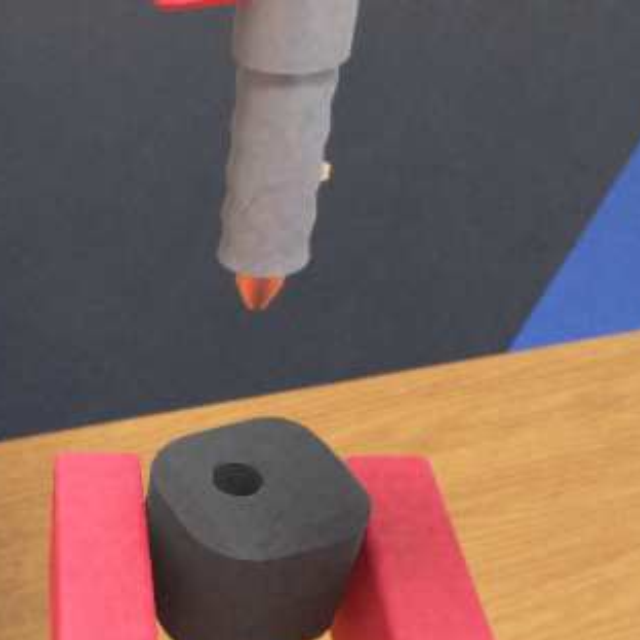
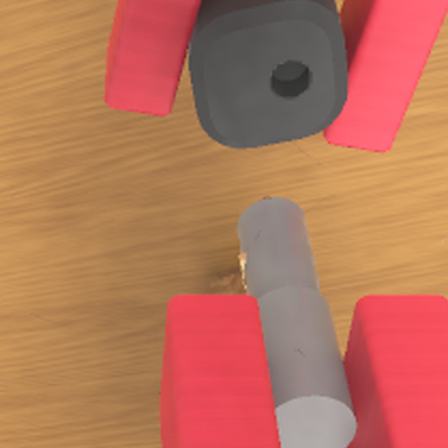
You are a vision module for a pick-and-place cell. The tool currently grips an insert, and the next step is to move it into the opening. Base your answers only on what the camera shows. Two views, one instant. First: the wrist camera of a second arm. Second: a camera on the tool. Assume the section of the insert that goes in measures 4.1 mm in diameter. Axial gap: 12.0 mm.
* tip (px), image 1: (256, 304)
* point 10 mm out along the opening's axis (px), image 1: (258, 390)
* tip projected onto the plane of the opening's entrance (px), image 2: (261, 154)
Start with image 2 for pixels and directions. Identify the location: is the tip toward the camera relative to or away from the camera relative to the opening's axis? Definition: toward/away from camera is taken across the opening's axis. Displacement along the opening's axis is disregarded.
away
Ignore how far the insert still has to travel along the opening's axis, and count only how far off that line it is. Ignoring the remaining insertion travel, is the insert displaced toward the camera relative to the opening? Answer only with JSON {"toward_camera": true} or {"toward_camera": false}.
{"toward_camera": false}
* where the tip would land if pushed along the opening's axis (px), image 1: (233, 408)
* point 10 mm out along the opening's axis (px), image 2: (296, 118)
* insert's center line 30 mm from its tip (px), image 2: (297, 365)
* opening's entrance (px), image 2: (290, 80)
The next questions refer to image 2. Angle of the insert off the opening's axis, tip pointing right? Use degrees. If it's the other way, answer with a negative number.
-2
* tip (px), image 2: (267, 202)
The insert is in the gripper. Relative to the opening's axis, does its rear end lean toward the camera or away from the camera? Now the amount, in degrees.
away, 4 deg
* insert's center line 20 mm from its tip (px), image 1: (285, 82)
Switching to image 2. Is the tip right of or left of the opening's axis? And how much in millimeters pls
left, 4.6 mm
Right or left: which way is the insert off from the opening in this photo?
It's off to the left.
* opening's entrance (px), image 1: (237, 477)
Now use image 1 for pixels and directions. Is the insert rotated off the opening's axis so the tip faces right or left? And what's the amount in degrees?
right, 4 deg
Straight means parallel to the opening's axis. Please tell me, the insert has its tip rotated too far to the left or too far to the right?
Too far to the right.
